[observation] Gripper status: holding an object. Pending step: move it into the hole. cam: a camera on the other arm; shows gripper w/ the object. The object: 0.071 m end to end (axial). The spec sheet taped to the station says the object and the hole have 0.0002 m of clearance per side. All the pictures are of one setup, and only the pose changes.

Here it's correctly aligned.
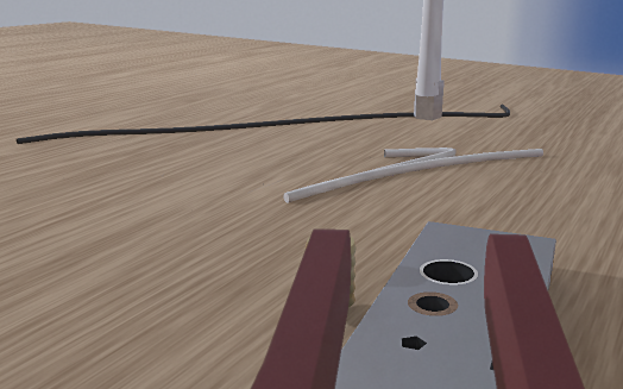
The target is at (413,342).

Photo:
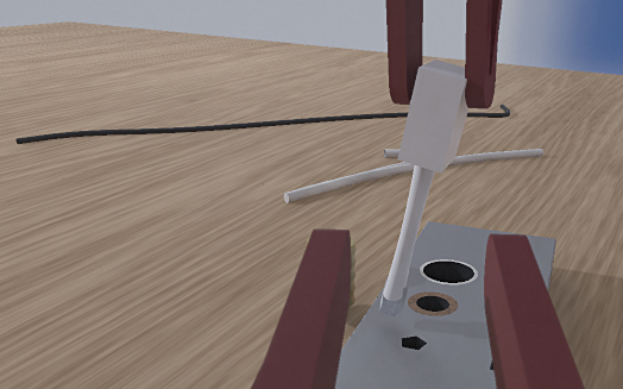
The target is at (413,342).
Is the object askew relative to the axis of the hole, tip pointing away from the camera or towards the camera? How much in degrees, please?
2° away
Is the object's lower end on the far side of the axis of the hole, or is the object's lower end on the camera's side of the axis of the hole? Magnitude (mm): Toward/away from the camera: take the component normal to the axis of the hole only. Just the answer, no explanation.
11 mm to the far side
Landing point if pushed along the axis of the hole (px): (389,322)

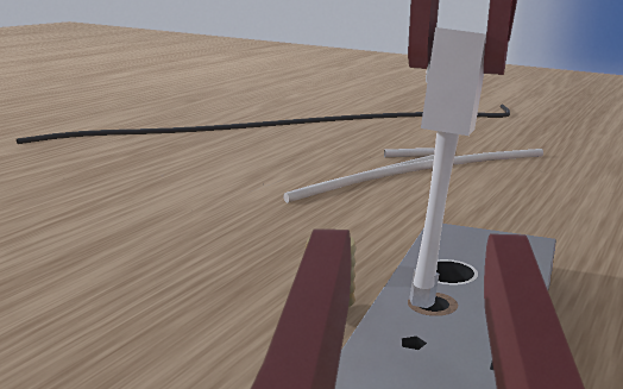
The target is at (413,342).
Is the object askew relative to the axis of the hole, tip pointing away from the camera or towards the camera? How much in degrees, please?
7° towards
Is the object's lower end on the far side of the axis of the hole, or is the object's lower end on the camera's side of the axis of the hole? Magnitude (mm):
0 mm
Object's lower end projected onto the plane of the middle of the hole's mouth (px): (418,343)

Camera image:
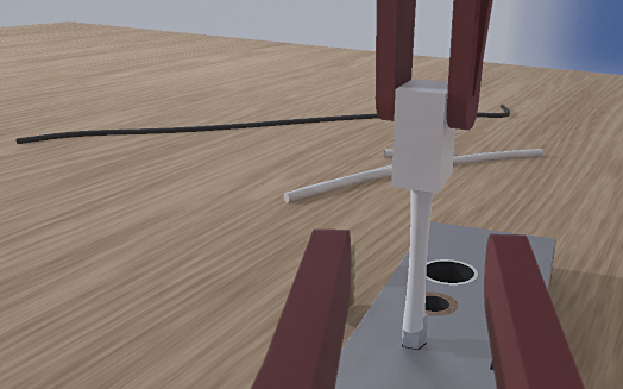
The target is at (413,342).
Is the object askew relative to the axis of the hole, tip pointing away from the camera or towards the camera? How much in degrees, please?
0°
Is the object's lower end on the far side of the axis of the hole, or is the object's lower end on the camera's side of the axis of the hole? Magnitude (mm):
0 mm
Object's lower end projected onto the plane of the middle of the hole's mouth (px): (412,343)

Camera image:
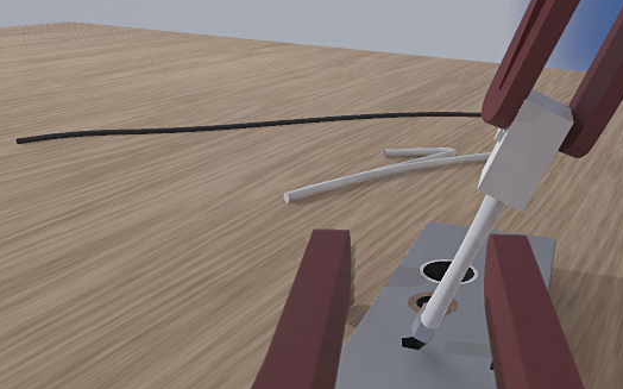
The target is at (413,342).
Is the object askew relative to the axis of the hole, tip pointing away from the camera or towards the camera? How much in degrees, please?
3° away
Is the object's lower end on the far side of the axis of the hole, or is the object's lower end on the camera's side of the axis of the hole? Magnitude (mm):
1 mm to the camera's side
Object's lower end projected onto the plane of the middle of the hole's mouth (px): (420,345)

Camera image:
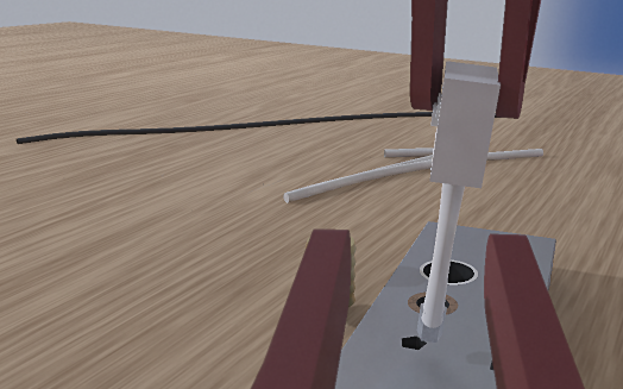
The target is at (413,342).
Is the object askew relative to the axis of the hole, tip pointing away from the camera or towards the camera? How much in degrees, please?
4° away
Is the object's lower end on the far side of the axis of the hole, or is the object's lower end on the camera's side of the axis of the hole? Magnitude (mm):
5 mm to the camera's side
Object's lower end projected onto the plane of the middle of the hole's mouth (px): (427,353)

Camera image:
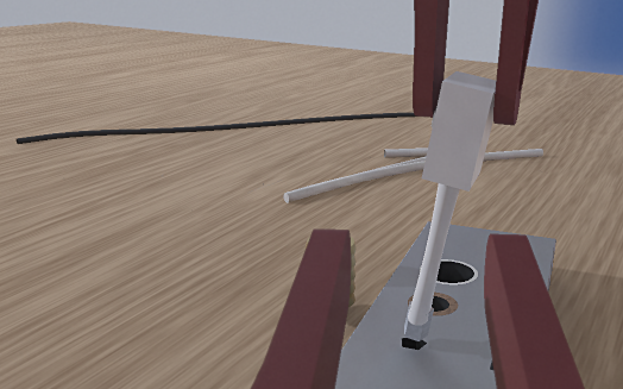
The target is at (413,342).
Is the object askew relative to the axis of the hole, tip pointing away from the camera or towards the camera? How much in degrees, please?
2° away
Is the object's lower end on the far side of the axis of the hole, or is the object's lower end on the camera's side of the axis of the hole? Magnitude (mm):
0 mm
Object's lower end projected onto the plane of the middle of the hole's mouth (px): (414,342)

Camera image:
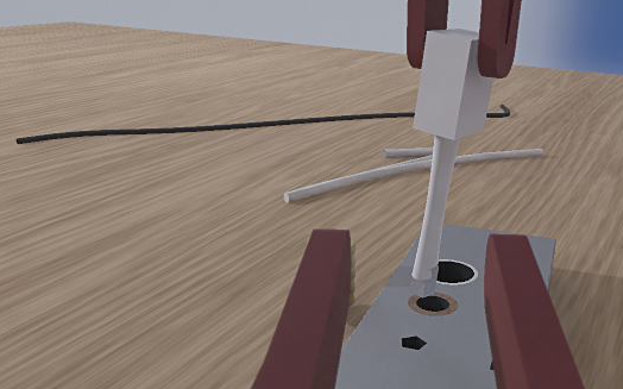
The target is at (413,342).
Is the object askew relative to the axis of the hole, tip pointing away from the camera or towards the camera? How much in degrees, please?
1° away
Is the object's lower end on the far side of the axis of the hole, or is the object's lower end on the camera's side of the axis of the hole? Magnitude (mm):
8 mm to the far side
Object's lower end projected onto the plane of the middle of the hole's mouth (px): (419,328)
